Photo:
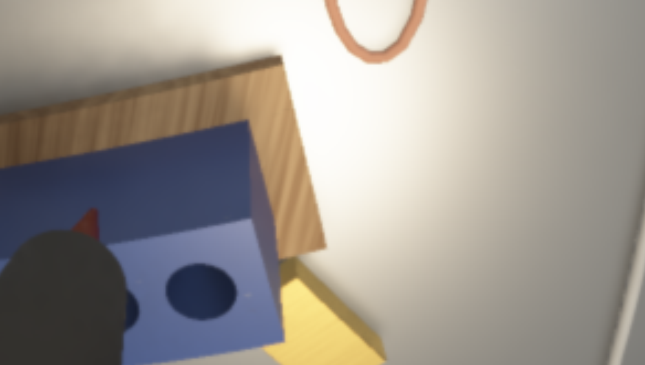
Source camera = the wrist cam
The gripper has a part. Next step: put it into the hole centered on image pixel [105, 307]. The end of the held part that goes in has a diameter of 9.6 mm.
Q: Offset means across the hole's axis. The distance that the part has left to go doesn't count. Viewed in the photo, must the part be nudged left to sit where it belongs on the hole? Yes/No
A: No

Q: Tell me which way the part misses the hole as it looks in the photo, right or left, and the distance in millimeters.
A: Left, 9 millimeters

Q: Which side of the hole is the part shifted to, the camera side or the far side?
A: The camera side, 26 mm.

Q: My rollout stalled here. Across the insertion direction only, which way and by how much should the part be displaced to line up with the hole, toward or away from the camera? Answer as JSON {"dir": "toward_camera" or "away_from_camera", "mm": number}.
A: {"dir": "away_from_camera", "mm": 26}

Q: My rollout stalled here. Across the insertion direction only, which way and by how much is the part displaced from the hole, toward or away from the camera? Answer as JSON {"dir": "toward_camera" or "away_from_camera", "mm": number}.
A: {"dir": "toward_camera", "mm": 26}

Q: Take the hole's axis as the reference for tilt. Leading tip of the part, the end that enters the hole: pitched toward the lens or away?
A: Away

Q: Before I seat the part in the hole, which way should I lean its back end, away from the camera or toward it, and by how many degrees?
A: Away from the camera, by 19 degrees.
